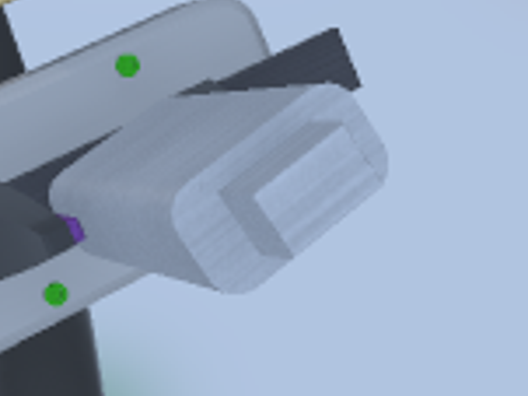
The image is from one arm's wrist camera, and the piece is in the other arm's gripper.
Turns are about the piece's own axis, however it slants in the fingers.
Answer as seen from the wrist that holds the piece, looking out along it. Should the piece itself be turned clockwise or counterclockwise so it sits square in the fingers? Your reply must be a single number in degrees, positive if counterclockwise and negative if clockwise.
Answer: 11
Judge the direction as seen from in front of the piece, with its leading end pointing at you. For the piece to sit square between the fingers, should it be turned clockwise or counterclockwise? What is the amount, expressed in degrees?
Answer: 11° clockwise
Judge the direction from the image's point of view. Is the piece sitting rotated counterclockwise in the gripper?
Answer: Yes
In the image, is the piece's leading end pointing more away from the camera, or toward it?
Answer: Toward
